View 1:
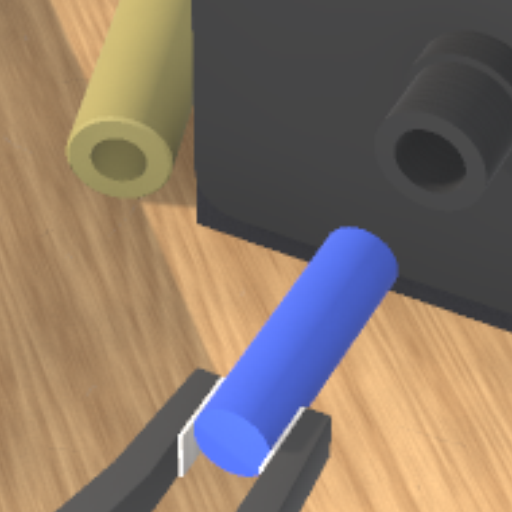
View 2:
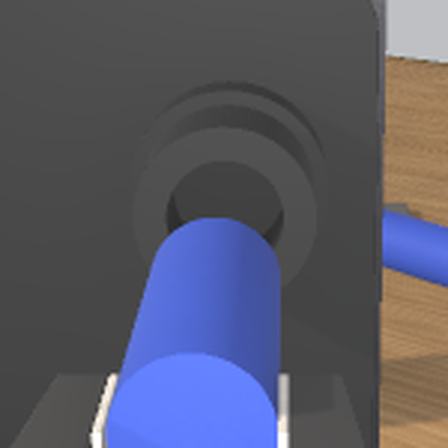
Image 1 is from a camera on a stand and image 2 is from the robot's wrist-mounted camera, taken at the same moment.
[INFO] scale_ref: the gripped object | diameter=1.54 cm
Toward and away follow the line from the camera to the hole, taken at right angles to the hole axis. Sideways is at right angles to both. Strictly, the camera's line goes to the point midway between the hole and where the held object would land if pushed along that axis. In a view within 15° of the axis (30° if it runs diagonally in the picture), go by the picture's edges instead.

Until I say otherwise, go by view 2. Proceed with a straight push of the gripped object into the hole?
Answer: Yes. It's lined up and straight, so guide it straight in.
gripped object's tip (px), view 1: (361, 259)
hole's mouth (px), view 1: (429, 161)
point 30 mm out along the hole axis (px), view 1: (364, 255)
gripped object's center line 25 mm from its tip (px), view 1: (301, 344)
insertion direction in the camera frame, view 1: [0.37, -0.49, 0.79]
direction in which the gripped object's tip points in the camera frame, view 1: [0.37, -0.49, 0.79]
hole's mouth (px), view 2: (224, 218)
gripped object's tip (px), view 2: (215, 281)
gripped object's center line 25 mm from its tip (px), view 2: (206, 345)
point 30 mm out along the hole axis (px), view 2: (216, 278)
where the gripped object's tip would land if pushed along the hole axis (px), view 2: (225, 218)
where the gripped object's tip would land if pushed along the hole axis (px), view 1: (429, 161)
